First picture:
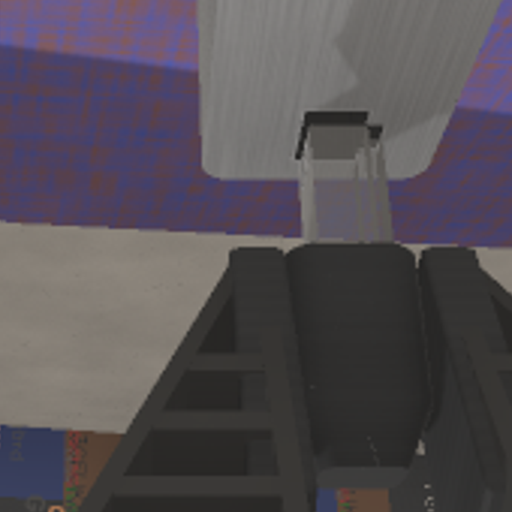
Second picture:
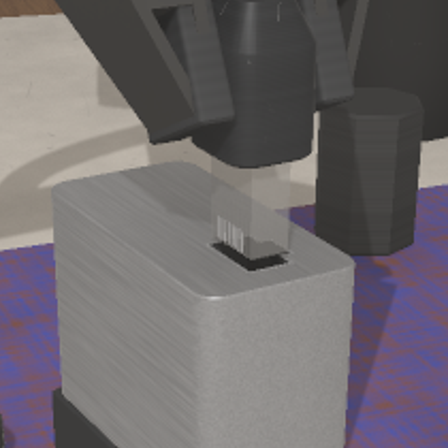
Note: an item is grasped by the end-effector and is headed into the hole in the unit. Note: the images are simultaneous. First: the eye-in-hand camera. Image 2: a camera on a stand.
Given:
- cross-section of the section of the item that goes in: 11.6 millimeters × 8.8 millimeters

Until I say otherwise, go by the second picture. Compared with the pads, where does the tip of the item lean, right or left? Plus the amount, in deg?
0°
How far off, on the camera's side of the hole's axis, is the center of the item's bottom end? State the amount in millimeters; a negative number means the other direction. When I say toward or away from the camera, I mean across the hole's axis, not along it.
0.0
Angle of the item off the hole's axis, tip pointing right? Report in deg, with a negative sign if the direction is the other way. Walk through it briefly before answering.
Tip at [249, 244]
30 mm back along its center line: [252, 45]
If it were straight, that would be at [252, 45]
The difference has a component of 0.0 px left
At about 7.04 px/mm, that's 0.0 / 7.04 = 0.0 mm
Its rear end leans asin(0.0 / 30) = 0° that way
So: 0
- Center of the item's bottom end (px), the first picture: [331, 147]
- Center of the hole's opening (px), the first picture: [330, 136]
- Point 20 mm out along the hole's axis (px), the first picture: [345, 299]
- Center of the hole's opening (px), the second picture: [248, 253]
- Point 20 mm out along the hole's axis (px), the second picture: [251, 125]
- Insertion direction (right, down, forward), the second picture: [-0.01, 0.85, 0.53]
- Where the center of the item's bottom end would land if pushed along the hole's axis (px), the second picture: [248, 253]
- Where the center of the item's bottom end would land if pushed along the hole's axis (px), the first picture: [330, 136]
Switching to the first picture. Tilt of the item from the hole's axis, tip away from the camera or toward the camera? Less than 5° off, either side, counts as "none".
none
